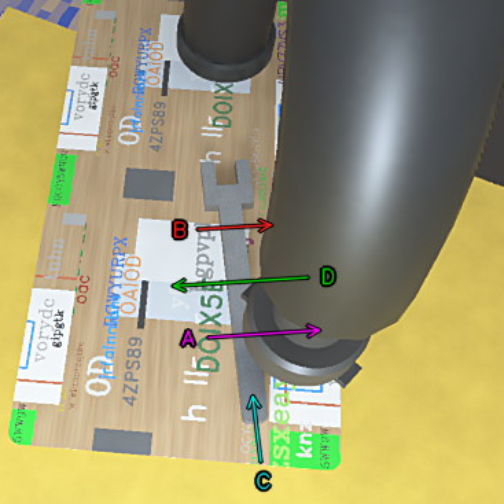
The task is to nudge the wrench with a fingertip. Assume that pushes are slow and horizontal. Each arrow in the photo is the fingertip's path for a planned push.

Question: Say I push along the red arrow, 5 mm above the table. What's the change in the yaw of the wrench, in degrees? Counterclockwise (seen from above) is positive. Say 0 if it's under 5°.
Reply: -23

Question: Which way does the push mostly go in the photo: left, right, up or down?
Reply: right

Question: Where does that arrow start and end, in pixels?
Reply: From (197, 229) to (270, 224)
